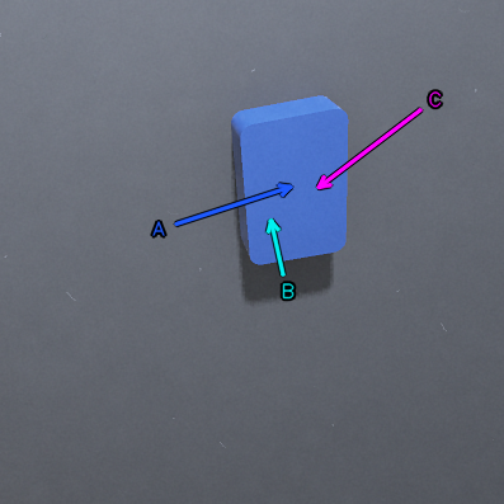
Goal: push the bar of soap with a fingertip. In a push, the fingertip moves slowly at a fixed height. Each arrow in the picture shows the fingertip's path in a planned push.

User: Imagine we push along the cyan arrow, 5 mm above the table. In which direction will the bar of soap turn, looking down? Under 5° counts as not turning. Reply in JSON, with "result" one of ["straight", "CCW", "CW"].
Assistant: {"result": "CW"}
